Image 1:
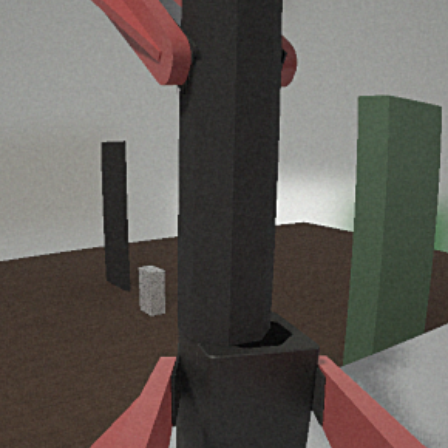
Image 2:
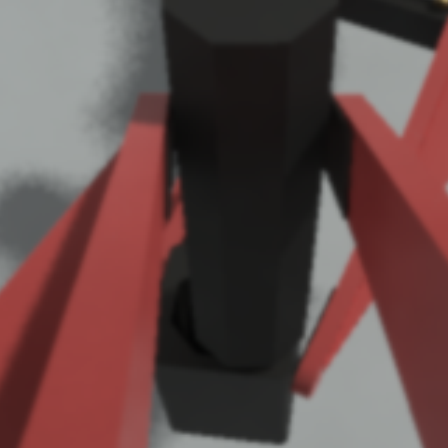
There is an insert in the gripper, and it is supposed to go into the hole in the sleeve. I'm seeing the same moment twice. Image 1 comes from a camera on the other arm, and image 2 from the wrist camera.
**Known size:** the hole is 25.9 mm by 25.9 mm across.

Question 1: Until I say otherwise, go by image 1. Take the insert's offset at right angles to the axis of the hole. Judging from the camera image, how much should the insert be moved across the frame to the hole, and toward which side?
6.5 mm toward the right
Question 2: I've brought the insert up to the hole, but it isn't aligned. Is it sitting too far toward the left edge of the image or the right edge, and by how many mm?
The left edge, 6.5 mm
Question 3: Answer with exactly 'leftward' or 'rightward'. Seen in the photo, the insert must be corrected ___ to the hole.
rightward
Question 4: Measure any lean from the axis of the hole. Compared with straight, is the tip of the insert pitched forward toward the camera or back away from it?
The tip is pitched back away from the camera.
